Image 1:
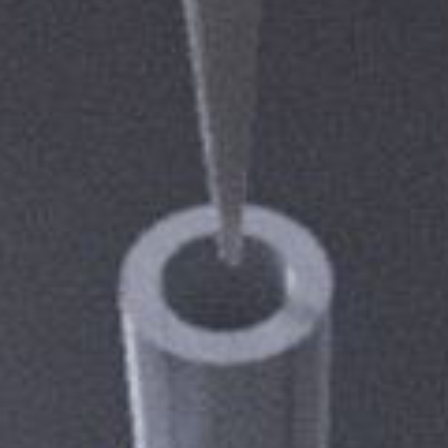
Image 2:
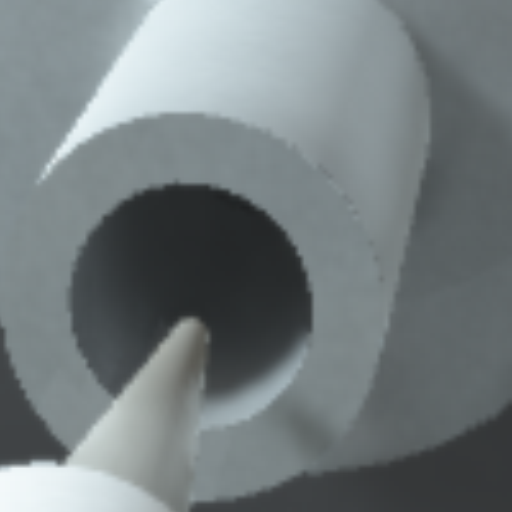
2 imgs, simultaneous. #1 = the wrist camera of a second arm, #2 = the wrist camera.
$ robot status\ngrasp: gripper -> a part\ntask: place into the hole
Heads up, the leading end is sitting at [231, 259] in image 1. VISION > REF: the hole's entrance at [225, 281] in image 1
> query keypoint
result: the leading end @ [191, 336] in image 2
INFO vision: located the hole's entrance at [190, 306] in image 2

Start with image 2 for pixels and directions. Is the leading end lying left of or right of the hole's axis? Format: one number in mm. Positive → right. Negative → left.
0
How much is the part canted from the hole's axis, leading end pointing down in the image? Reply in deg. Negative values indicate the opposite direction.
0
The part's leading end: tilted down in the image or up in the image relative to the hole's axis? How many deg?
0 degrees
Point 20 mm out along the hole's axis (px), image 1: [219, 105]
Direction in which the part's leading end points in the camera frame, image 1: [0.01, 0.64, 0.77]
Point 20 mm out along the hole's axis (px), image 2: [142, 417]
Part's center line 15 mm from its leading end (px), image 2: [156, 421]
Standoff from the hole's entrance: 3 mm
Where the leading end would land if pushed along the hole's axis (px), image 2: [198, 319]
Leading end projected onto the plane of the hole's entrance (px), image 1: [232, 285]
